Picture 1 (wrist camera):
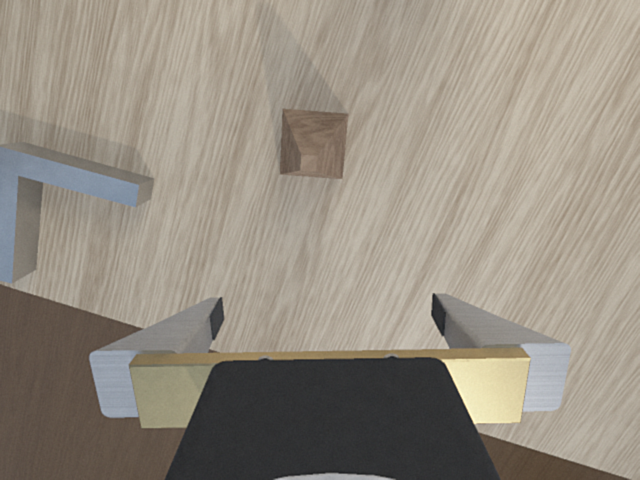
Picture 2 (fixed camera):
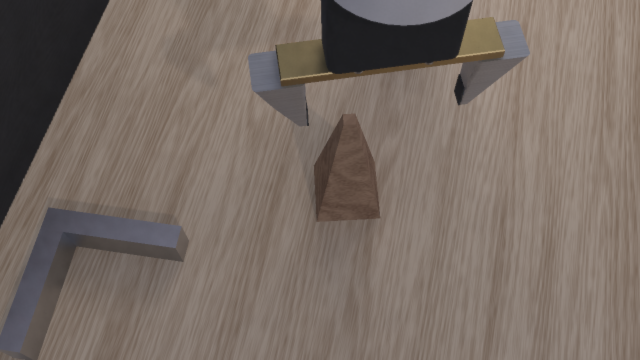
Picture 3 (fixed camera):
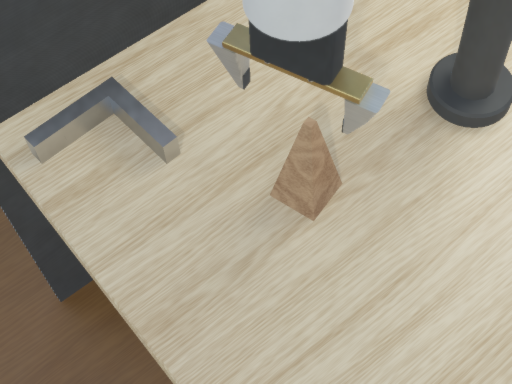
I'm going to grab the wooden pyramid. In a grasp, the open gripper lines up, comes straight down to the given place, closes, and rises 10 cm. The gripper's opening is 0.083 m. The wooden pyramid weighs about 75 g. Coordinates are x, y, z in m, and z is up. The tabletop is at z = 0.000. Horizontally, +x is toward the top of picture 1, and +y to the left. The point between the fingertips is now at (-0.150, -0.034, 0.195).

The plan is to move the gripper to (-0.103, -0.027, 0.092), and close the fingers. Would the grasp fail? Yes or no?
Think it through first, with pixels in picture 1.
Open fingertips: (244, 157) and (382, 154)
Their height above the table: 0.092 m
Way in: clear.
The fingers overlap it by 0.022 m from their tips.
Width at the pads: 0.017 m
Once gripped, the pads press on it about 10° from head-on.
Weight: about 75 g
Center of mass: (312, 148), 0.002 m horizontally from the middle of where it's gripped
The pads can hold that.
Answer: No

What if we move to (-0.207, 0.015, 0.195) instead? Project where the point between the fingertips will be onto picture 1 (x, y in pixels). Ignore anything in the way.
(215, 421)

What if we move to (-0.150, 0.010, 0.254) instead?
(162, 410)
